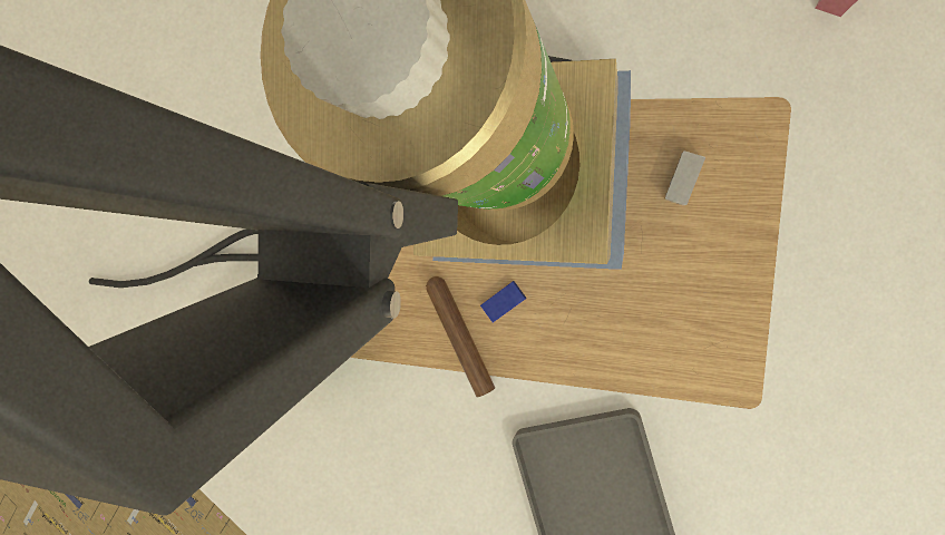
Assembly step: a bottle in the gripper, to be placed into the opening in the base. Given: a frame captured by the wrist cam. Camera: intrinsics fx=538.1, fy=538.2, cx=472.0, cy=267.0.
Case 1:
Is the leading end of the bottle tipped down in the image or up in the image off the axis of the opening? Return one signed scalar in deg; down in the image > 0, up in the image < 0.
1

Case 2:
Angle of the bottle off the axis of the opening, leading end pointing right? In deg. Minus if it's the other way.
-1

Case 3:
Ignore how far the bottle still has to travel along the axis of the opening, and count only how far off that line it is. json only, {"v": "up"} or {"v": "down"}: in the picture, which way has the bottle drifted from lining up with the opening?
{"v": "up"}

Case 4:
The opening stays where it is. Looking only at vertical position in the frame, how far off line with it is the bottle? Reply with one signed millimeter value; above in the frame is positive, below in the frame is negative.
+11.0 mm

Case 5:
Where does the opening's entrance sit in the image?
(499, 166)

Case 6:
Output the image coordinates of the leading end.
(501, 138)

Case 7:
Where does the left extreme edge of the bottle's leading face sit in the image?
(437, 141)

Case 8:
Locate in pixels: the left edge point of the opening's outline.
(426, 168)

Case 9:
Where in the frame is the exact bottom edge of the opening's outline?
(499, 244)

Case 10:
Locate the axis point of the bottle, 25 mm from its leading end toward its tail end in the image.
(487, 127)

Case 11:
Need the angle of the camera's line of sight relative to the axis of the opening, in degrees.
14

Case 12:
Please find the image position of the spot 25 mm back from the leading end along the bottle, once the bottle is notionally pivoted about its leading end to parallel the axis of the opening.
(486, 128)

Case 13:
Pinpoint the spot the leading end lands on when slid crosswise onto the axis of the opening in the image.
(496, 165)

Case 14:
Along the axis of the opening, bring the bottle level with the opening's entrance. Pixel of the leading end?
(504, 140)
